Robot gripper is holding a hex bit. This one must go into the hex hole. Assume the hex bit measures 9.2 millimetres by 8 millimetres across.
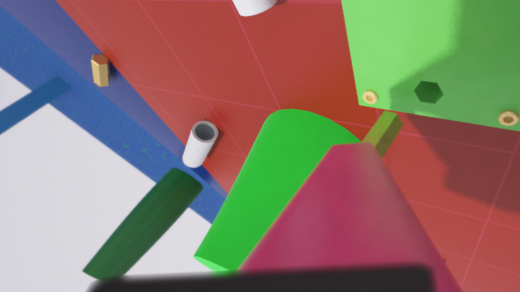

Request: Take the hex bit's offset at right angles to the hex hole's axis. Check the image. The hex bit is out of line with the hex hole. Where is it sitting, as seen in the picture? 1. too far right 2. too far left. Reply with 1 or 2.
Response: 2

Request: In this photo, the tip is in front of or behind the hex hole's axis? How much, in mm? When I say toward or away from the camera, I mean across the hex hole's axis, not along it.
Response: behind, 10.1 mm

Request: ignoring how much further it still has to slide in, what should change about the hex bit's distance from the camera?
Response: make it closer

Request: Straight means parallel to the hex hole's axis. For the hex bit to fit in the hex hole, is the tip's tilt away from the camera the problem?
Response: Yes

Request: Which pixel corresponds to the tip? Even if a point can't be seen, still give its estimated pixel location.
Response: [391, 120]

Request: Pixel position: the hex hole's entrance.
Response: [428, 92]

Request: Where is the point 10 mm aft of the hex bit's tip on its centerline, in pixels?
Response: [379, 138]

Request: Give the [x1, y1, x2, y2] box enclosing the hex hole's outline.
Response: [414, 81, 442, 103]

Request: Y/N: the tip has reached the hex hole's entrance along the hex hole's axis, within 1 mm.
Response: no

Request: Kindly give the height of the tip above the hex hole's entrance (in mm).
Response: 8.2 mm

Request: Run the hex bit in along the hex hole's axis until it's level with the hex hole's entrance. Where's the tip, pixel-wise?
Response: [398, 105]

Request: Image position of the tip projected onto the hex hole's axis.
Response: [421, 108]
